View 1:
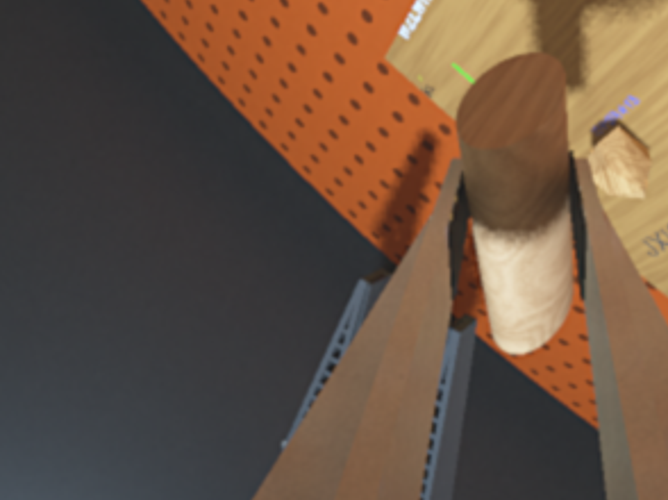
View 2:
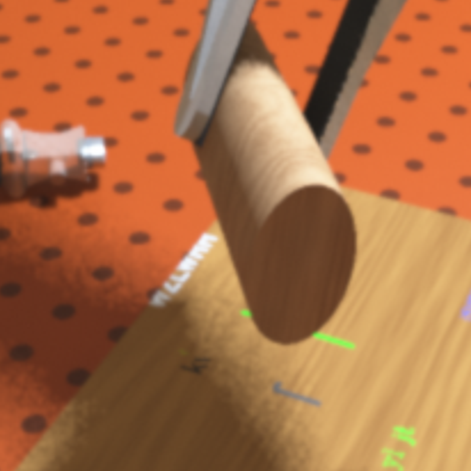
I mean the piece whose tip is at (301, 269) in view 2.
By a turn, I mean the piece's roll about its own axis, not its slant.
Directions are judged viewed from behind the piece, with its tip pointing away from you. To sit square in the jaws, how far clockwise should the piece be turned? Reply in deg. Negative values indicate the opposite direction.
-21
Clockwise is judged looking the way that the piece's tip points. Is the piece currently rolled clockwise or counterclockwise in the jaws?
Clockwise
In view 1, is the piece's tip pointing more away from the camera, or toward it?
Away
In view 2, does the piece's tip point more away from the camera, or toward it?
Toward
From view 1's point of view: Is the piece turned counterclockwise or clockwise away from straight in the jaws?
Clockwise
